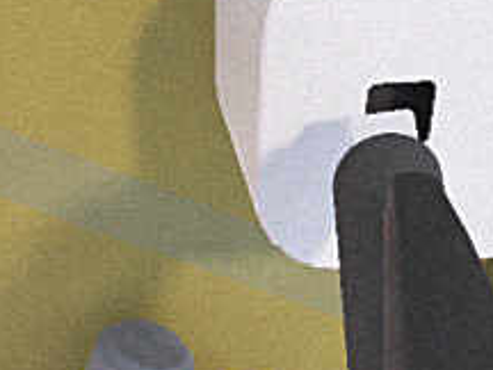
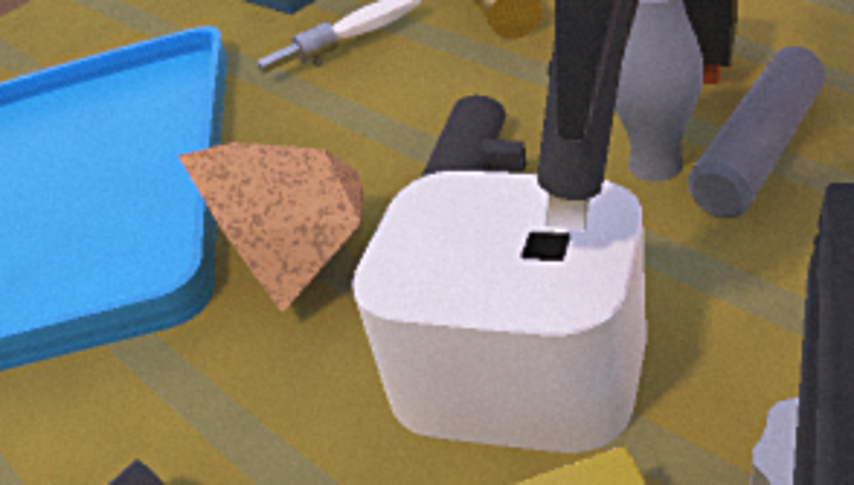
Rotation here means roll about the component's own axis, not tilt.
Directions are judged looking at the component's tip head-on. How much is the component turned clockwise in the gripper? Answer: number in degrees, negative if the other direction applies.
12
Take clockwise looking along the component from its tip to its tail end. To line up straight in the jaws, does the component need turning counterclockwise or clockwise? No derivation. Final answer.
counterclockwise
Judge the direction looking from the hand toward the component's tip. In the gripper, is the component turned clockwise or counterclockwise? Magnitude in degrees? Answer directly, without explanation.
12 deg counterclockwise
